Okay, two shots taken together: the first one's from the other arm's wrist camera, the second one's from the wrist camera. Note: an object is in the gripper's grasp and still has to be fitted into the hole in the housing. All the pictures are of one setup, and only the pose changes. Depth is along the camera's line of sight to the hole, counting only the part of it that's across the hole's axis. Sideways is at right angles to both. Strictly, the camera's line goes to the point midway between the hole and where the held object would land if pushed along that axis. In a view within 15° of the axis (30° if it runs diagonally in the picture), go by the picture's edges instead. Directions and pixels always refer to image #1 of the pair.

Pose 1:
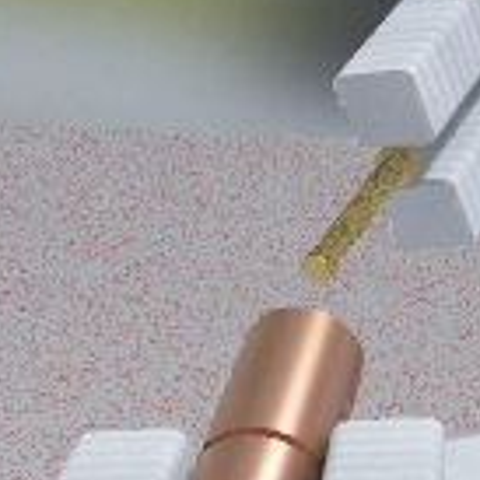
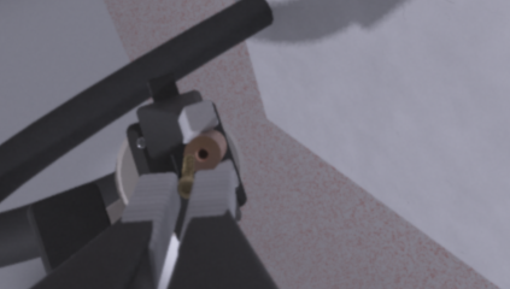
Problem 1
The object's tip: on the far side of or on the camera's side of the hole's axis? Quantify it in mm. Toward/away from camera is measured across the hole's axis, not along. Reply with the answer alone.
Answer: camera's side, 2.1 mm

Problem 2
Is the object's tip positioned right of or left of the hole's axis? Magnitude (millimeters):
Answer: left, 1.6 mm

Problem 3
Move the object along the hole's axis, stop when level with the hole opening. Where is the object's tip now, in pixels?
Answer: (292, 333)

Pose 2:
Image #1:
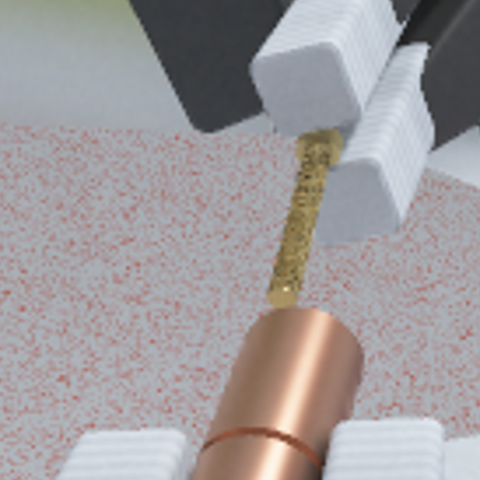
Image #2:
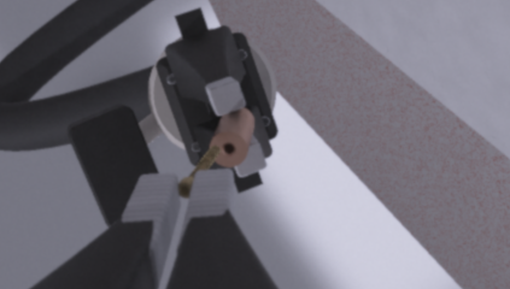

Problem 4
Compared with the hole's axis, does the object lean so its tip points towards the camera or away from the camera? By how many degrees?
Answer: away, 7 deg

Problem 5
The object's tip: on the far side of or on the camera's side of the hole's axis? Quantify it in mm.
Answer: camera's side, 0.6 mm

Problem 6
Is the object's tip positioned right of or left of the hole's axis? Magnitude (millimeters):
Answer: left, 3.6 mm

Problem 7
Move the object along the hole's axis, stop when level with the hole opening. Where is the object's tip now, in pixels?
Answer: (267, 339)

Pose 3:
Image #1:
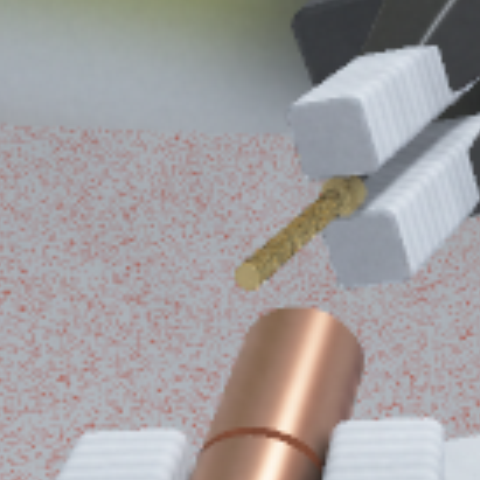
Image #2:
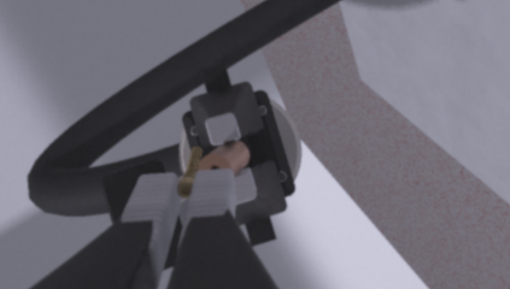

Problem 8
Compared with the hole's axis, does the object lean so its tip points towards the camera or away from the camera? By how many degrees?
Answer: towards, 3 deg

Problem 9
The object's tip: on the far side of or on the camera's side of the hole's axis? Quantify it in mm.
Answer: far side, 6.3 mm

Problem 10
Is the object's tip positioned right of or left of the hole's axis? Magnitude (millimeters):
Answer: left, 7.7 mm

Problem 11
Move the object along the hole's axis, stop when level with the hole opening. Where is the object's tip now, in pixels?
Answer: (204, 378)
